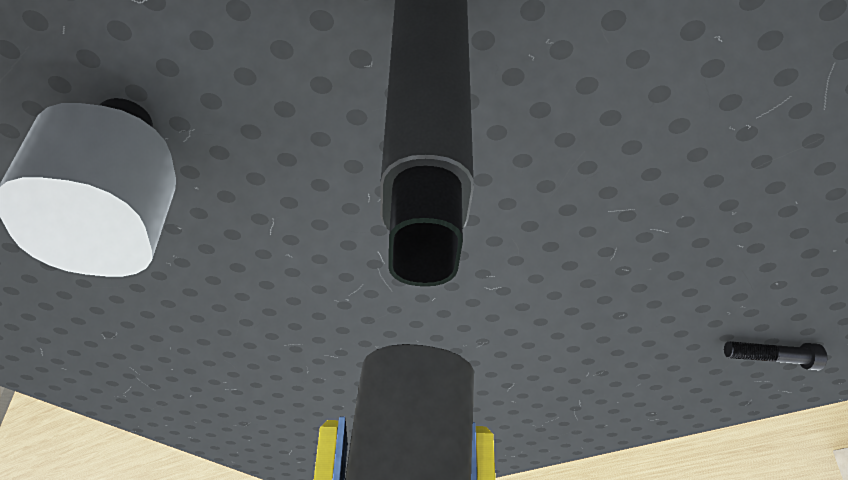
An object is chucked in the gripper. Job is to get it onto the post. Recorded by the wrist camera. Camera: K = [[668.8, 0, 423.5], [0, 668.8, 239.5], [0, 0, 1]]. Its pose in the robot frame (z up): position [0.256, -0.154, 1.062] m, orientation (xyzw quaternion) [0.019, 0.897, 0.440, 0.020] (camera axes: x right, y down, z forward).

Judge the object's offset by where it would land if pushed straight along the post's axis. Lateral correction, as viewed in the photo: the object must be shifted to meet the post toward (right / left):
Right

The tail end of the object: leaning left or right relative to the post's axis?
left

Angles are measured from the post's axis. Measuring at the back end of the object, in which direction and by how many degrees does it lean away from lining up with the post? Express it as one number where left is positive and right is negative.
+3.1°

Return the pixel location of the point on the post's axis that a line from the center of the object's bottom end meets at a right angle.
x=421, y=391

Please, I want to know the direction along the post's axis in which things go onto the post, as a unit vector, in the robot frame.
[0.00, 0.00, -1.00]

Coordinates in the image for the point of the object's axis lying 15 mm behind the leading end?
x=406, y=462

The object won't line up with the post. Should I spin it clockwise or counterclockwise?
Spin it 5.7° counterclockwise.

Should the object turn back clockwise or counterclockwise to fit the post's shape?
counterclockwise

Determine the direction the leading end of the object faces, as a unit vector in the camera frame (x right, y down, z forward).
[0.07, -0.79, 0.61]

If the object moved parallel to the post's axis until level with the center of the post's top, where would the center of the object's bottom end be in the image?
x=418, y=243

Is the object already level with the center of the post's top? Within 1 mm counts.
no

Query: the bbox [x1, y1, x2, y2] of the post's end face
[388, 218, 462, 286]

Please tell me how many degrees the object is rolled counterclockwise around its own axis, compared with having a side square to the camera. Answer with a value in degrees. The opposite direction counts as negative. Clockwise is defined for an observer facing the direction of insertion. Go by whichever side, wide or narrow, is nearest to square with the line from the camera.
-6.1

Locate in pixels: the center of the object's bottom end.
x=414, y=381

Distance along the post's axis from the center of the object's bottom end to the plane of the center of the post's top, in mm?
32.1 mm

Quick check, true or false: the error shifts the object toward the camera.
True

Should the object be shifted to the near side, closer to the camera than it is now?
No

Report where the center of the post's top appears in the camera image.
x=424, y=254

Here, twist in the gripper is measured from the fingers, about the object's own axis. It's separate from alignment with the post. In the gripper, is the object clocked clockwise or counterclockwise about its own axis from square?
clockwise

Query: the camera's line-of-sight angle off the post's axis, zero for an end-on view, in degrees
53.5°

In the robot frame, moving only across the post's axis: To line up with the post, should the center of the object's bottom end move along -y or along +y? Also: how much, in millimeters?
+y, 3.9 mm
